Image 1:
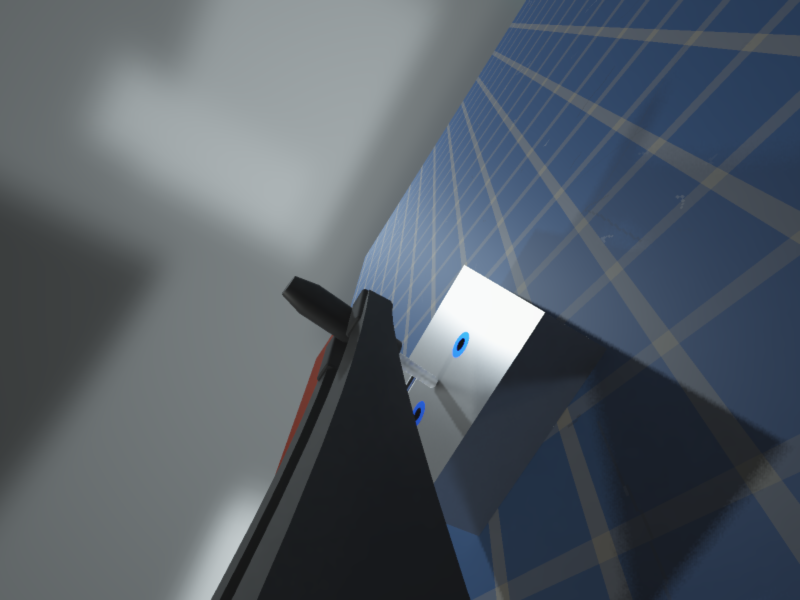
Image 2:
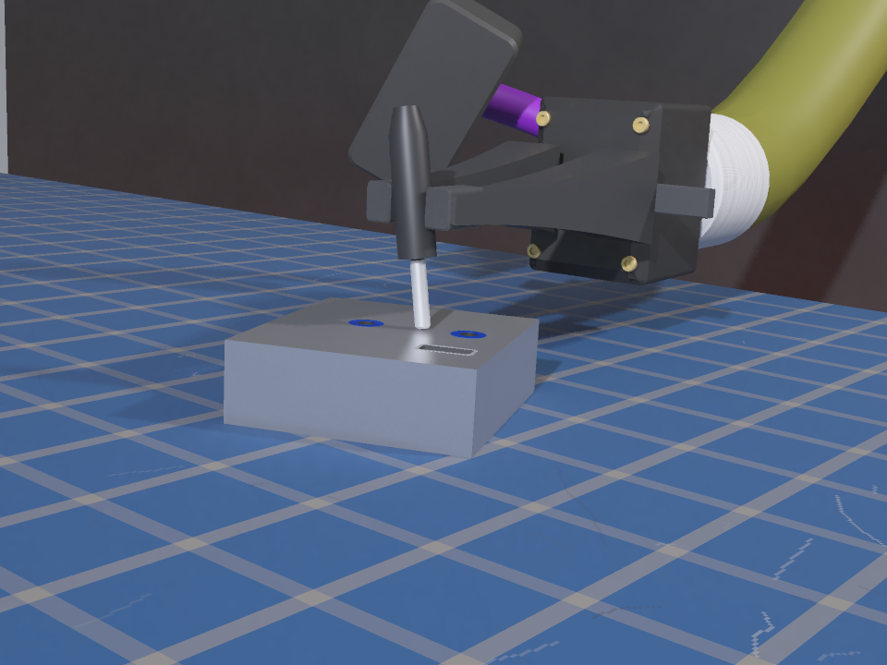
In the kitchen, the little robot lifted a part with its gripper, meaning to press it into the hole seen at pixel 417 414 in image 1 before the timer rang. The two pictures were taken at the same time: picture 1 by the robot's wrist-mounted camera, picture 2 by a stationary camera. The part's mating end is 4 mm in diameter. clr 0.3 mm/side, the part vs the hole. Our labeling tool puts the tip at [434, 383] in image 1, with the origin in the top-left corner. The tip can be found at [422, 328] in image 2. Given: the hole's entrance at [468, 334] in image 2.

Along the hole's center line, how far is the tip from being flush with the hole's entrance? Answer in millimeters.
0 mm
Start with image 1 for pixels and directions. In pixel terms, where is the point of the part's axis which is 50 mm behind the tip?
[305, 296]
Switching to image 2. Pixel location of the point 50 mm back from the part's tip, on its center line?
[407, 129]
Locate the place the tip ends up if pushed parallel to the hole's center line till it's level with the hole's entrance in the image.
[422, 329]
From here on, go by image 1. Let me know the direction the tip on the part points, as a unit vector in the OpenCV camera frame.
[0.77, 0.56, 0.31]
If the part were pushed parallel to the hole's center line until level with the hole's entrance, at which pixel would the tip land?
[435, 384]
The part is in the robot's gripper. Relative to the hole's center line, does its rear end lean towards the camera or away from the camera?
Towards
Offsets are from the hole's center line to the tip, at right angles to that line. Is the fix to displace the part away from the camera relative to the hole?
Yes
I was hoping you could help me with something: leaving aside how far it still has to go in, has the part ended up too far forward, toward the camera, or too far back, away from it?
forward
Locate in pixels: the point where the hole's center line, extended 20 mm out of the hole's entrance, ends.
[363, 390]
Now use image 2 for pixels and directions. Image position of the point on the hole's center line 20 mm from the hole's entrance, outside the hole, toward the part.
[473, 255]
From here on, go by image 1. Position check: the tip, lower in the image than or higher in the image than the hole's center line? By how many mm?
Higher, 11 mm
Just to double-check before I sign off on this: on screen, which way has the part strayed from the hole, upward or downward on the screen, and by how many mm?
Upward, 11 mm
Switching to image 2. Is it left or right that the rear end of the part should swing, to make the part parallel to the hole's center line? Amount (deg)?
Right, 7 degrees
